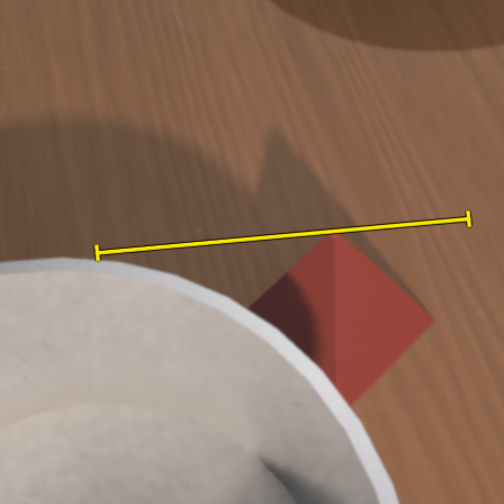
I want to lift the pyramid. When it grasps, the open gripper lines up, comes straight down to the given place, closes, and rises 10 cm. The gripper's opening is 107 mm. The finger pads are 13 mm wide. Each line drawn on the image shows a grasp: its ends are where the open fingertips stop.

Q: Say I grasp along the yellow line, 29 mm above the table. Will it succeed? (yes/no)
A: no
